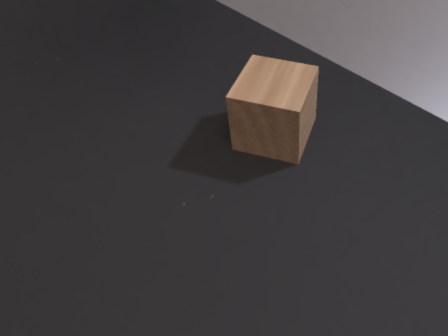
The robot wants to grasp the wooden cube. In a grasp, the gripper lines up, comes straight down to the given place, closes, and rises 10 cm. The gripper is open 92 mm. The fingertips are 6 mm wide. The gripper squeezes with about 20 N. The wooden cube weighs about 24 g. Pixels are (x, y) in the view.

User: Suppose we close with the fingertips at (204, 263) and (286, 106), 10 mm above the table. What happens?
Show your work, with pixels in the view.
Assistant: Way in: a finger hits the wooden cube at (281, 67).
Answer: A finger hits the wooden cube on the way in.
